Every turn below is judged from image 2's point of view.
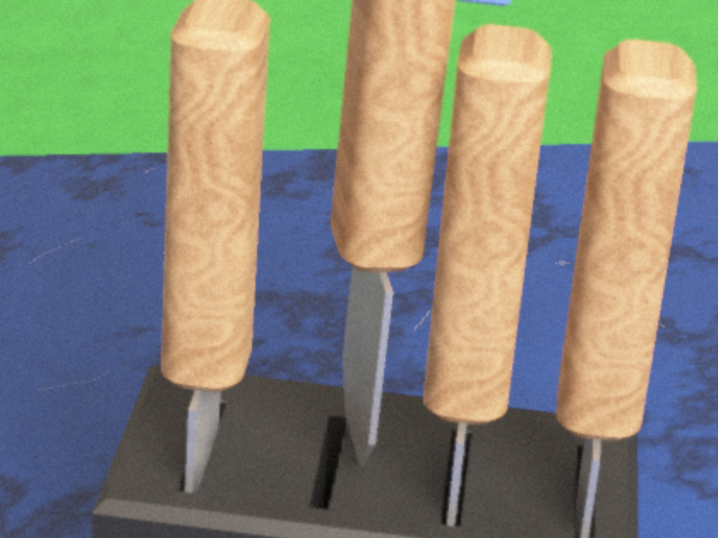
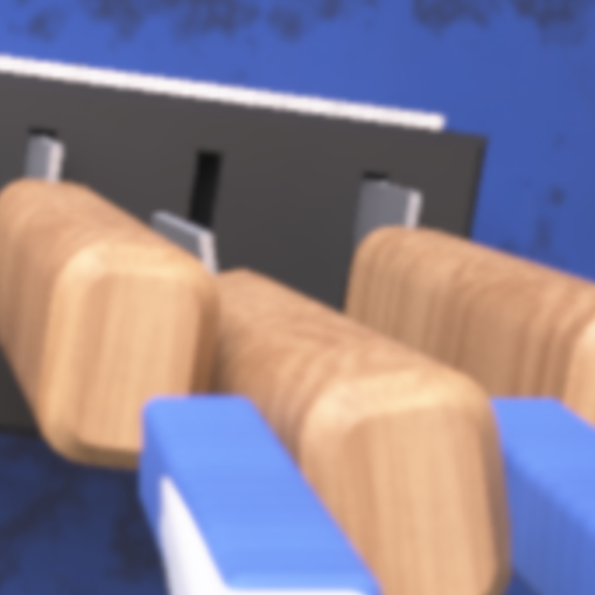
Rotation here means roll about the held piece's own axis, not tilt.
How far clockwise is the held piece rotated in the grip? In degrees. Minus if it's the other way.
-9
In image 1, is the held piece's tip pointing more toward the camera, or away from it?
away
